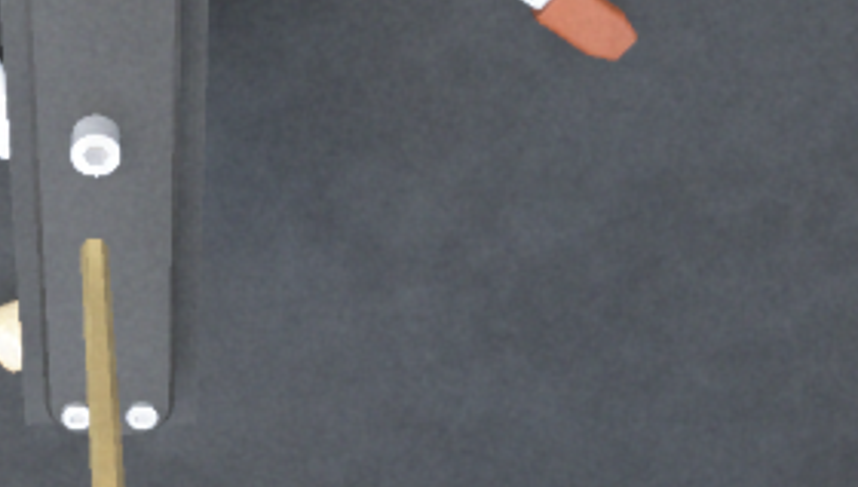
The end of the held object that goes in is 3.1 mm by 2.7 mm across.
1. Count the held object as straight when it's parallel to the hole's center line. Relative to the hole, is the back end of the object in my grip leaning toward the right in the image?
Yes
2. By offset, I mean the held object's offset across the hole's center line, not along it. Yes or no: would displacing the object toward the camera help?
No
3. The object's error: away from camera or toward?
Toward the camera.
